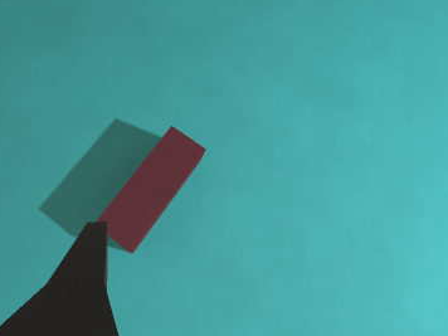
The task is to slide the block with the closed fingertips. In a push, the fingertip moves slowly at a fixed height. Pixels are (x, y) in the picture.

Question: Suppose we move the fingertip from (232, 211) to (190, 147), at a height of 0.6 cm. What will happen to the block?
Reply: It slides, and turns counterclockwise by about 15° (seen from above).
